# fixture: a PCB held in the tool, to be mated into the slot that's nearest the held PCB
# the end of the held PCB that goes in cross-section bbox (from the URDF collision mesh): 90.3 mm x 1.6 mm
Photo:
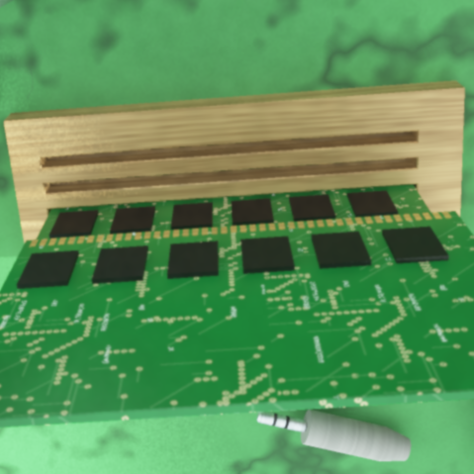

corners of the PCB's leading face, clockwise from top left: (36, 239), (444, 211), (444, 218), (37, 246)
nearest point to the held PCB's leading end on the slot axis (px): (230, 224)
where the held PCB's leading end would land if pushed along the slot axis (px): (236, 180)
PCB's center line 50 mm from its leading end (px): (248, 347)
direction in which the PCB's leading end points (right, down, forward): [0.01, -0.37, 0.93]
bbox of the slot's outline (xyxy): [48, 158, 411, 193]
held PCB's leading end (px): (239, 228)
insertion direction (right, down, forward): [0.02, -0.37, 0.93]
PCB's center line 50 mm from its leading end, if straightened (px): (246, 348)

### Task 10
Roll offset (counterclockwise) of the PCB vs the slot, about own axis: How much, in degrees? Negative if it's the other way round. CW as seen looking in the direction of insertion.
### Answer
0.0

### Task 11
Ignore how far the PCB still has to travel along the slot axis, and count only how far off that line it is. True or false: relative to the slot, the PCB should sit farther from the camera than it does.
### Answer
False
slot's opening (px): (229, 176)
